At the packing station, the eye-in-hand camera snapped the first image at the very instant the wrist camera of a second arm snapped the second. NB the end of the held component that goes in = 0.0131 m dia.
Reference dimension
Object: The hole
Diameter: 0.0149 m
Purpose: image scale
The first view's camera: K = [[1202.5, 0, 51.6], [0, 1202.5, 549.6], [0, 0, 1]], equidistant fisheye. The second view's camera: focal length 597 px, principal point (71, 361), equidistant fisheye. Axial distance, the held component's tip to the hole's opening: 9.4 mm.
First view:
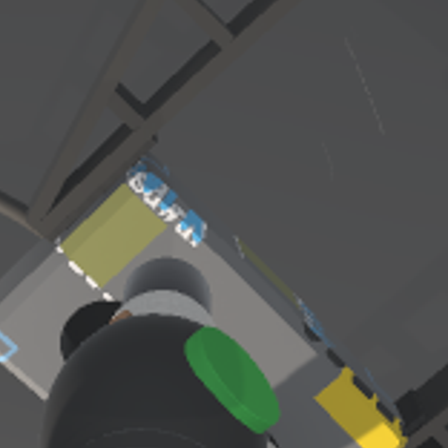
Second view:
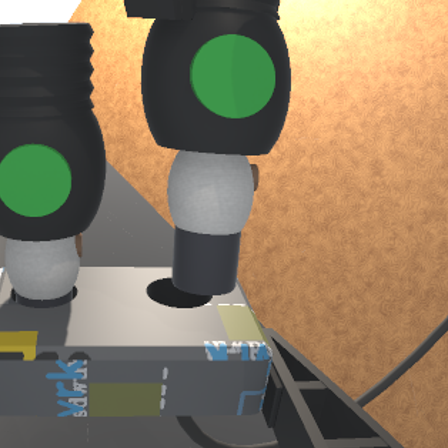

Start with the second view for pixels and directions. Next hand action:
Tilt the held component's tail end 7 degrees toward the camera, pivoting on its tip. Shift the held component 5 mm left and 14 mm away from the camera. Then slide it straight in.
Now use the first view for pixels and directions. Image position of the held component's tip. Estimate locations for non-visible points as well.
(167, 295)
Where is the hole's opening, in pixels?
(107, 343)
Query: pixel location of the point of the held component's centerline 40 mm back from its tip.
(153, 437)
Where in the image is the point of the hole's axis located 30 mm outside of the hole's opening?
(110, 429)
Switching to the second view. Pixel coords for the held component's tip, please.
(203, 284)
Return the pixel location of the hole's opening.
(179, 292)
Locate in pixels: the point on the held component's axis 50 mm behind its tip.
(217, 30)
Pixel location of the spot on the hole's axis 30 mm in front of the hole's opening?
(188, 165)
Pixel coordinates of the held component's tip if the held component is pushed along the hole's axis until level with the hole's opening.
(199, 325)
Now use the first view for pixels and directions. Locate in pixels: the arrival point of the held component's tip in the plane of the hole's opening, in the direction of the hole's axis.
(163, 273)
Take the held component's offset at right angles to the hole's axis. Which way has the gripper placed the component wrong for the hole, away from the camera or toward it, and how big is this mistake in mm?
Toward the camera, 11 mm.
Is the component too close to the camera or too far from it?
Too close
